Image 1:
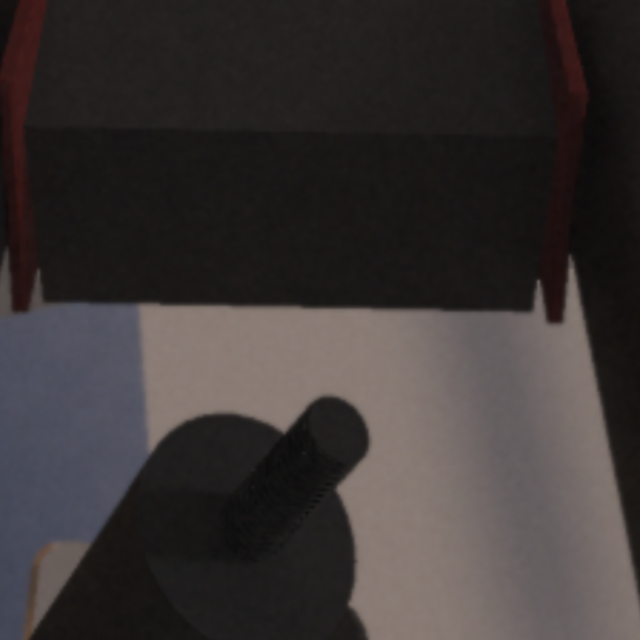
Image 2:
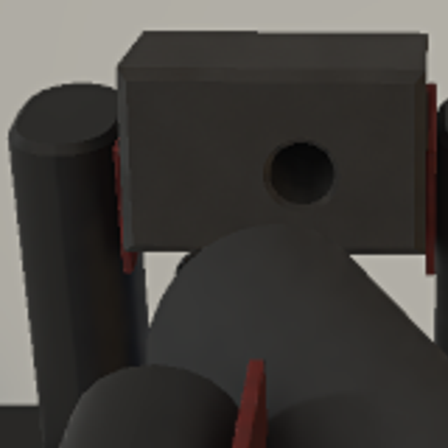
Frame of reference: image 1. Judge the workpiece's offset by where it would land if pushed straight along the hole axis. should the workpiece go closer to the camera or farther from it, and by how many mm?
farther from the camera, 2.2 mm
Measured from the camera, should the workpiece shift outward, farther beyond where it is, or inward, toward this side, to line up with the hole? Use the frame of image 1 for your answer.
Outward
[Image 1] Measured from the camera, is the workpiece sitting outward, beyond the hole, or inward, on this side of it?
Inward
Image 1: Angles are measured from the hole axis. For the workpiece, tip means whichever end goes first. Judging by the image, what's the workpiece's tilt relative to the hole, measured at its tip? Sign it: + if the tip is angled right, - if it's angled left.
26.1°
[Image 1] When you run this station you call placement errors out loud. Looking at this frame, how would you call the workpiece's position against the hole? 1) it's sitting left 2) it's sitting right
2
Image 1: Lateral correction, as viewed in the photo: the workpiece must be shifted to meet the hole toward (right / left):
Left
